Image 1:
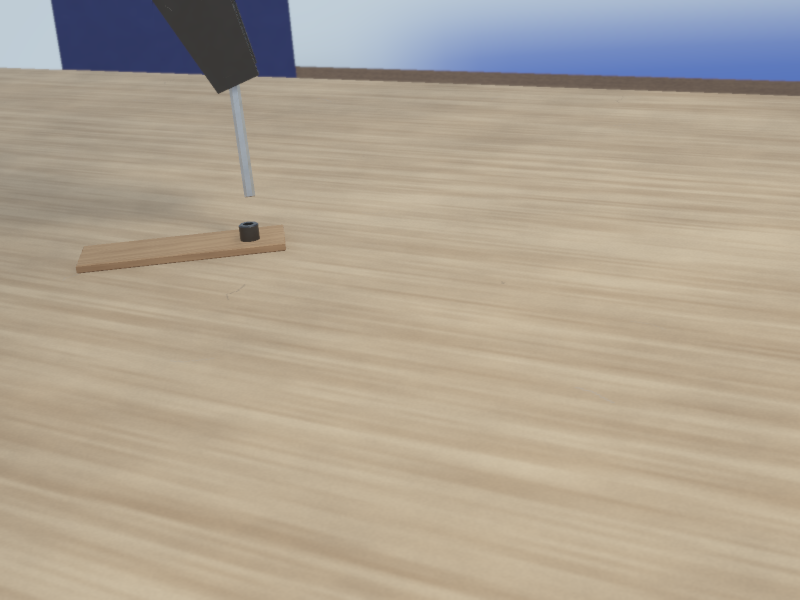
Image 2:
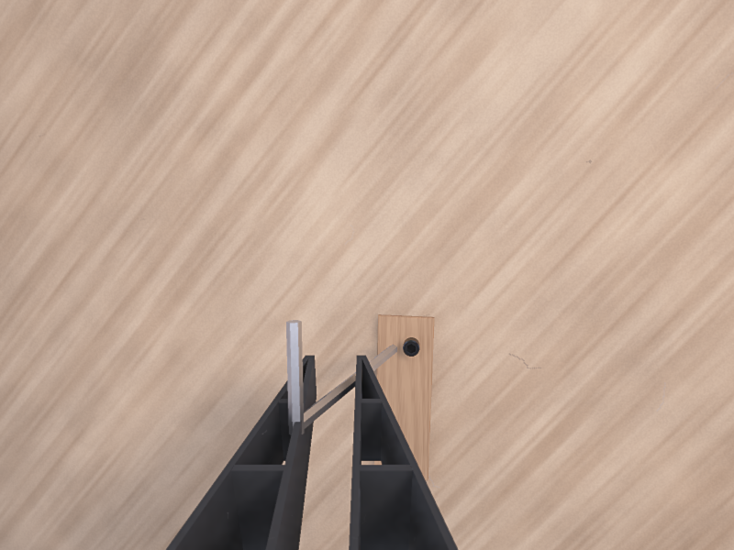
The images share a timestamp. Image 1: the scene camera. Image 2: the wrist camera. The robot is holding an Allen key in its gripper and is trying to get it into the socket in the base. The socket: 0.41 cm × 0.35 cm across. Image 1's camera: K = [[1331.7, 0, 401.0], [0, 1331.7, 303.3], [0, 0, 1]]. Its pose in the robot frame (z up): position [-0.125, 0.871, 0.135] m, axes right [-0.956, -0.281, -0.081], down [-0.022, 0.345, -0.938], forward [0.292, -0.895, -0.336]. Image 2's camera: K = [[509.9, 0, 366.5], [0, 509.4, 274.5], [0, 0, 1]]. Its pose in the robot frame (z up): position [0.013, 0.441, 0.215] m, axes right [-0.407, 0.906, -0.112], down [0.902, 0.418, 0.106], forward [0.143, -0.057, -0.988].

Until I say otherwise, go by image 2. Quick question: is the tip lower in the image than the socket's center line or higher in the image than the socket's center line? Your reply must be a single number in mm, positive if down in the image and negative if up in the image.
-2
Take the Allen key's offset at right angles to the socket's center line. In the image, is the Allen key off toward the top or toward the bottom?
Top
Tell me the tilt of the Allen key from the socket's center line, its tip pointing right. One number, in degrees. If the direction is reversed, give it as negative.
+15
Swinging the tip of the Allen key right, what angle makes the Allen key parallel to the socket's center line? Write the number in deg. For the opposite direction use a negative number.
-15
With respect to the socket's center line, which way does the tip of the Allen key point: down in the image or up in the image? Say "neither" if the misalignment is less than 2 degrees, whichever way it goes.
neither
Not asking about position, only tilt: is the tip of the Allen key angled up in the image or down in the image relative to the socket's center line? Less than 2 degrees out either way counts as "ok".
ok
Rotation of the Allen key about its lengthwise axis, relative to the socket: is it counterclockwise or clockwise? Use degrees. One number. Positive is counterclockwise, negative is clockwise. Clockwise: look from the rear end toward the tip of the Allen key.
+1
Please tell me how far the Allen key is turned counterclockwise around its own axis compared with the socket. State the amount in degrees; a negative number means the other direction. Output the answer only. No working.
+1
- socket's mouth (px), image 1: (248, 223)
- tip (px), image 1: (250, 196)
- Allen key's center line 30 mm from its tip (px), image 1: (237, 112)
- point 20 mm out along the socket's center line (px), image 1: (241, 168)
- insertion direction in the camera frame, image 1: [0.08, 0.94, 0.34]
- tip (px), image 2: (393, 348)
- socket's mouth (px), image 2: (411, 348)
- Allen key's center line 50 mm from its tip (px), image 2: (341, 389)
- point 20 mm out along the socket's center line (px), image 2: (409, 362)
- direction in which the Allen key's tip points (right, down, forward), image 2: [0.37, -0.12, 0.92]
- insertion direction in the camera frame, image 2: [0.11, -0.11, 0.99]
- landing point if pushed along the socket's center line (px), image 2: (394, 344)
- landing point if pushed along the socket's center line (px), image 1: (252, 218)
